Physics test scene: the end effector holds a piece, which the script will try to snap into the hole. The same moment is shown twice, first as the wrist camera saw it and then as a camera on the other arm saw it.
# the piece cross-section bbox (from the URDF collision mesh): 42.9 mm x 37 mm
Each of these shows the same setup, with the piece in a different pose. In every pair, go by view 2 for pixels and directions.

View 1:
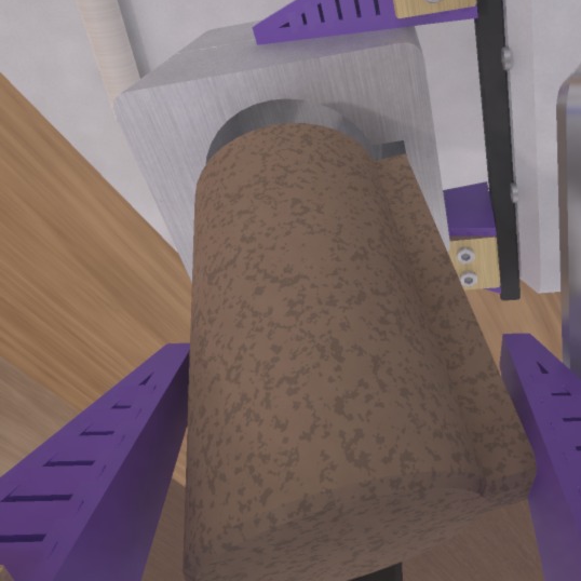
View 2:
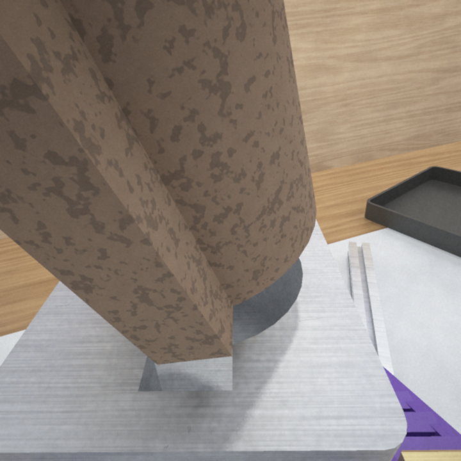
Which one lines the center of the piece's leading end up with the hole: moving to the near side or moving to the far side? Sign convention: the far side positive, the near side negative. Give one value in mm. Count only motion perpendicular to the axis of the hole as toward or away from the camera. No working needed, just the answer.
2
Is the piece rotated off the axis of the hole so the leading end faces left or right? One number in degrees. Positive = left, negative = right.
-17
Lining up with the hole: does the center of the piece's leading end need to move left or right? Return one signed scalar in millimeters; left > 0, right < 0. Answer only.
2
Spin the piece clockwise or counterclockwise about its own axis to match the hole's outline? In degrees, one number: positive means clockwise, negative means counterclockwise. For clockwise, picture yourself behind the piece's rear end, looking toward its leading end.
-3
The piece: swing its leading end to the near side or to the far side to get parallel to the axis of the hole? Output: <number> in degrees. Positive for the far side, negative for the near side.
-9
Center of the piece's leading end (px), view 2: (210, 226)

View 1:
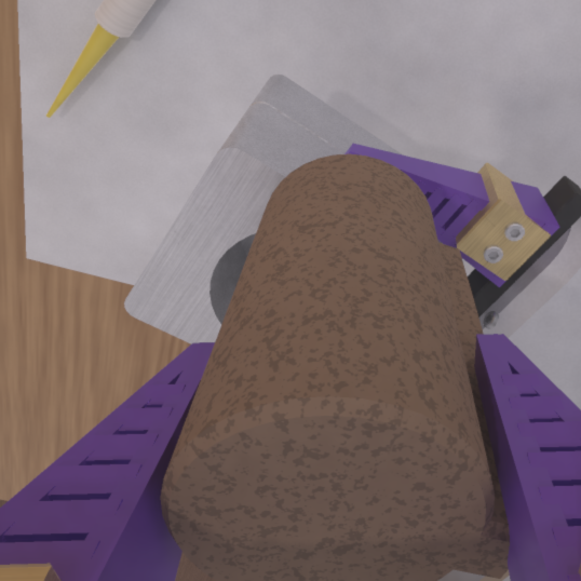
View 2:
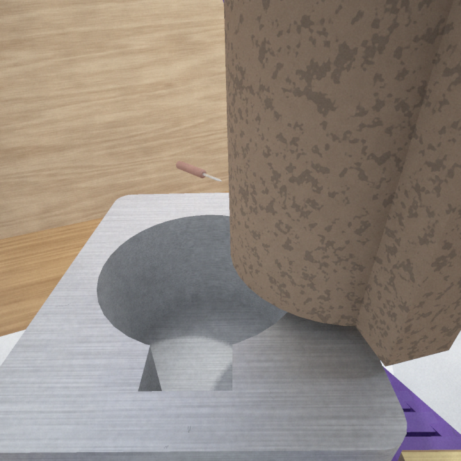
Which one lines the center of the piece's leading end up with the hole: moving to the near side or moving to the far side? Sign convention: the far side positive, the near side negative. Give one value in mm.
-3
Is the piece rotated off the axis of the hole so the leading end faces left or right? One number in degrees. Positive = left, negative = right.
0
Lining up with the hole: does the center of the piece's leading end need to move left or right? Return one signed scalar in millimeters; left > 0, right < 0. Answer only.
24
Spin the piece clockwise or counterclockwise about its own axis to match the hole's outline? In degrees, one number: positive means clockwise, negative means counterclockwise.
14
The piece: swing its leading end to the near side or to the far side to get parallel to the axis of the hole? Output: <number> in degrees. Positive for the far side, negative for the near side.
0
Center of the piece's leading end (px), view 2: (324, 254)

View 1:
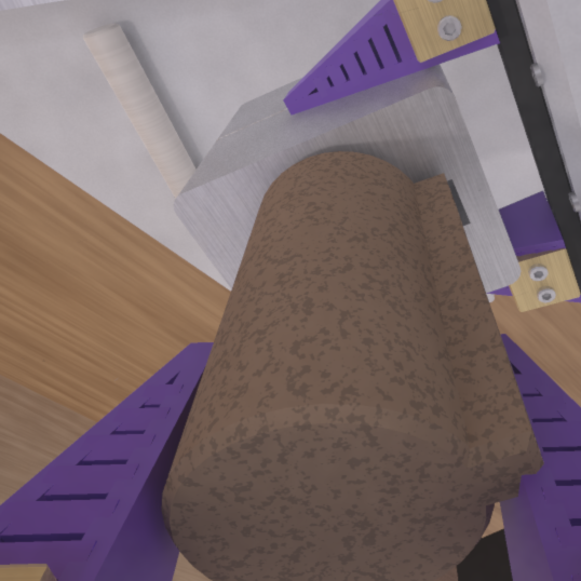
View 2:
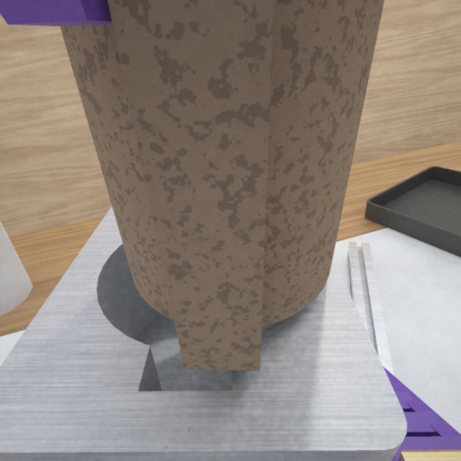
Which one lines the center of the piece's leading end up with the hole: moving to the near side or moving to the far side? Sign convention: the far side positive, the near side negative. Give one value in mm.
1
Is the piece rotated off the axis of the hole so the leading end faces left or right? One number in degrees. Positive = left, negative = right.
-1
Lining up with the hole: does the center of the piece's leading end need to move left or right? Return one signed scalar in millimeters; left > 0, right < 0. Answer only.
6
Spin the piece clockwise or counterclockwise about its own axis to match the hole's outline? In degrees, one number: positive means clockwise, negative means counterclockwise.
-3
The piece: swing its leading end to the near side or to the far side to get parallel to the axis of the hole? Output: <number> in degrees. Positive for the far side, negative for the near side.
-1
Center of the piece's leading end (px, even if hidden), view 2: (230, 255)

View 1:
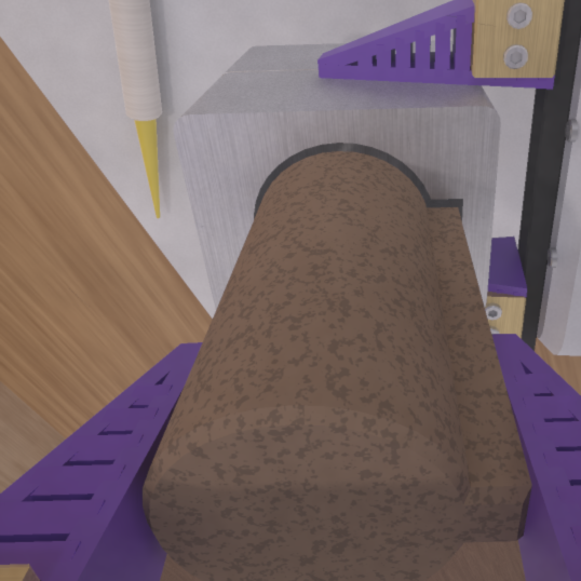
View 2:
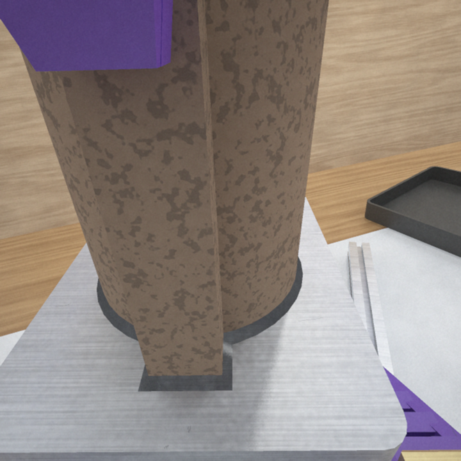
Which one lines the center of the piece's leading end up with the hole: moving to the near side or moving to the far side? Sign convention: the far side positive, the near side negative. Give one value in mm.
0
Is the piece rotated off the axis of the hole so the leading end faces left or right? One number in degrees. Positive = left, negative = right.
0
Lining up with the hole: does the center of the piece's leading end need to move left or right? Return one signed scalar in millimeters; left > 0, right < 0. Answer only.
0
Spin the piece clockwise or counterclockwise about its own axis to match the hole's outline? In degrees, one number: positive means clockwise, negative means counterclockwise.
0
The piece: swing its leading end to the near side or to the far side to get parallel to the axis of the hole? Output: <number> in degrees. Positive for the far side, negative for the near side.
0
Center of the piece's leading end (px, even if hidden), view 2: (201, 263)

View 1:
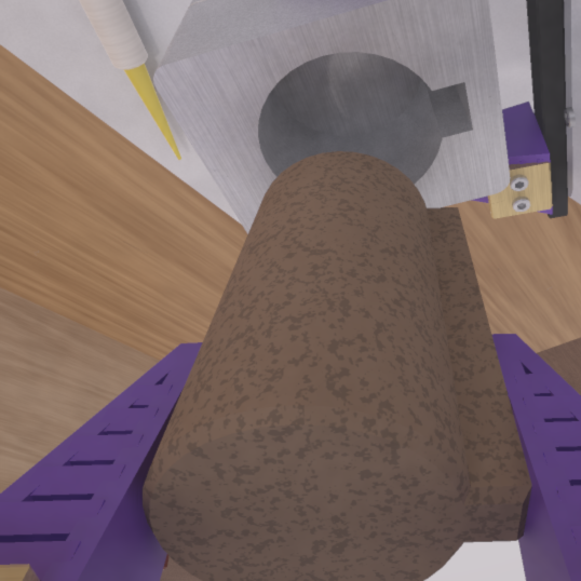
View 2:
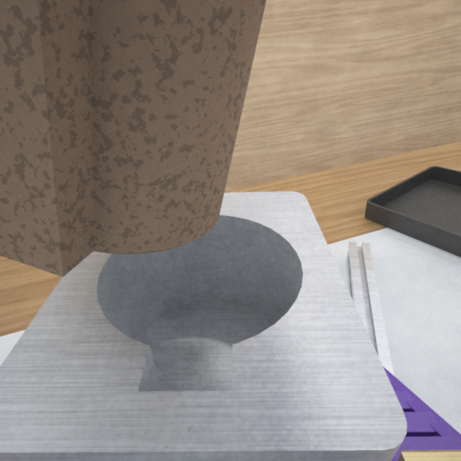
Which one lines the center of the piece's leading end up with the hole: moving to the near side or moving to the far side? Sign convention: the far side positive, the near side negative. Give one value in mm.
-10
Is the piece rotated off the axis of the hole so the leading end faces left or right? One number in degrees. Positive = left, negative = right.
13
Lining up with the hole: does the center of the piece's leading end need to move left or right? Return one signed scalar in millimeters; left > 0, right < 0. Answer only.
-12
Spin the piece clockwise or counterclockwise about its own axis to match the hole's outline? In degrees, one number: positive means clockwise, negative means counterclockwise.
-13
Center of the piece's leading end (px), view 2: (127, 201)
